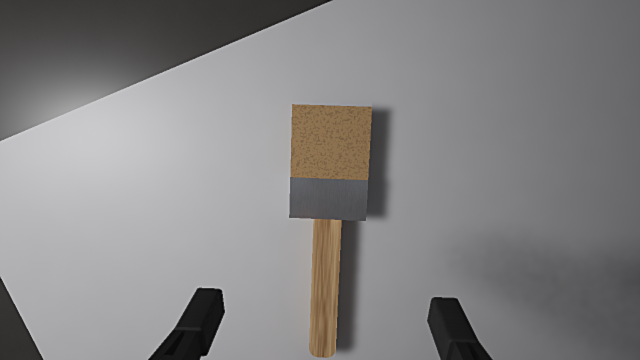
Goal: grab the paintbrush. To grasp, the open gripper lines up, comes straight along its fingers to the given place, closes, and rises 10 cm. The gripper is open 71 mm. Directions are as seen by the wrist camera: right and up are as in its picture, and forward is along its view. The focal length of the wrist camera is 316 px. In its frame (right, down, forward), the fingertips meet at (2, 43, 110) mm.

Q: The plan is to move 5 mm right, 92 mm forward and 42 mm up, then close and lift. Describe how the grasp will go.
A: It's held firmly, and lifts cleanly.

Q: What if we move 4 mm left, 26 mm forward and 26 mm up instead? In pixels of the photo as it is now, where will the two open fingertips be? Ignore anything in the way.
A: (231, 216) and (397, 222)

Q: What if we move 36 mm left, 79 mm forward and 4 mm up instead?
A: (204, 243) and (322, 248)

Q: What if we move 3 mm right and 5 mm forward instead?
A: (235, 295) and (431, 303)

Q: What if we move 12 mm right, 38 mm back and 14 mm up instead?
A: (227, 305) and (543, 318)

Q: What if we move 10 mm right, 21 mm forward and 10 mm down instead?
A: (264, 306) and (436, 313)

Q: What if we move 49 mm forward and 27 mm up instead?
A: (253, 210) and (394, 214)
